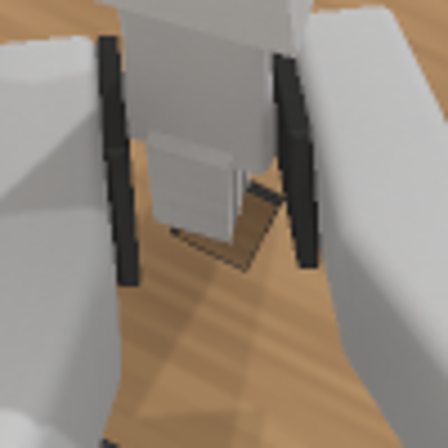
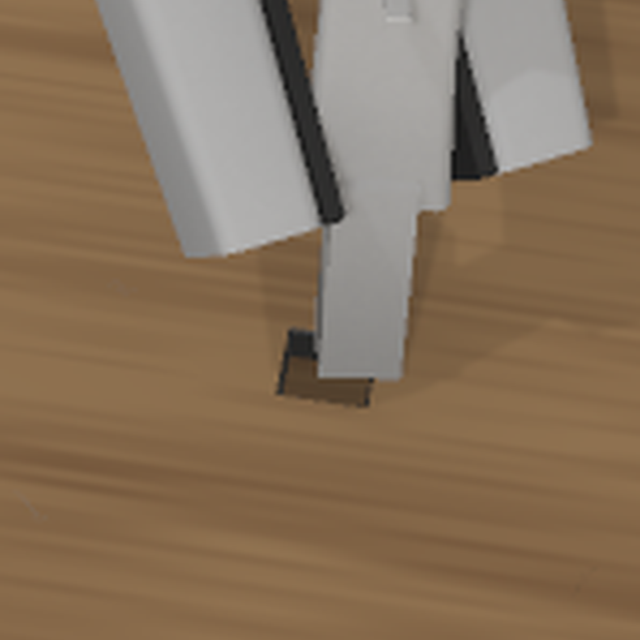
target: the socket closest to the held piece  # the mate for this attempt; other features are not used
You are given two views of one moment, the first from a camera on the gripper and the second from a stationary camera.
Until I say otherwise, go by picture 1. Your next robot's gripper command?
Roll the held piece 10° clockwise, as seen from its back end. Shift the held piece 1.7 mm to the right and 0.8 mm nearer to the camera. Then guide it straight in.
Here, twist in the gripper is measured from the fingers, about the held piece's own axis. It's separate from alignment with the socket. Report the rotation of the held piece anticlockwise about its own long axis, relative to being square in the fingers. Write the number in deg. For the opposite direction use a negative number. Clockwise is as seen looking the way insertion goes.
-23
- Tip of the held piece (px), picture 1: (203, 196)
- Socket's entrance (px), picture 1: (227, 215)
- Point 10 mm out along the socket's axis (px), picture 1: (226, 177)
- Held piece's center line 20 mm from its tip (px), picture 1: (199, 113)
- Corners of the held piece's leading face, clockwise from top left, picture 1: (177, 149), (251, 171), (229, 244), (154, 221)
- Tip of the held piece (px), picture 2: (357, 349)
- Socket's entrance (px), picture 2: (328, 367)
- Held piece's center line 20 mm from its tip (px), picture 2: (376, 150)
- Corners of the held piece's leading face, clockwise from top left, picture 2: (315, 318), (396, 319), (400, 380), (317, 379)
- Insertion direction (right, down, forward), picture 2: [-0.05, 0.68, 0.74]
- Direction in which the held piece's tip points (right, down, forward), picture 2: [-0.05, 0.68, 0.74]
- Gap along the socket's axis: 2.2 mm
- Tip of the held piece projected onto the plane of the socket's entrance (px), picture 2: (355, 370)
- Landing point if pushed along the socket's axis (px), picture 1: (203, 204)
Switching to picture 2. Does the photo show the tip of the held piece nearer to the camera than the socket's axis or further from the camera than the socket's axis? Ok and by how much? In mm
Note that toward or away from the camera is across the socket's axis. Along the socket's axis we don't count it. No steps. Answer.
0.0 mm
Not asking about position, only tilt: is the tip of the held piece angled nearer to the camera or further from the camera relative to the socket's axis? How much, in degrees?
0°
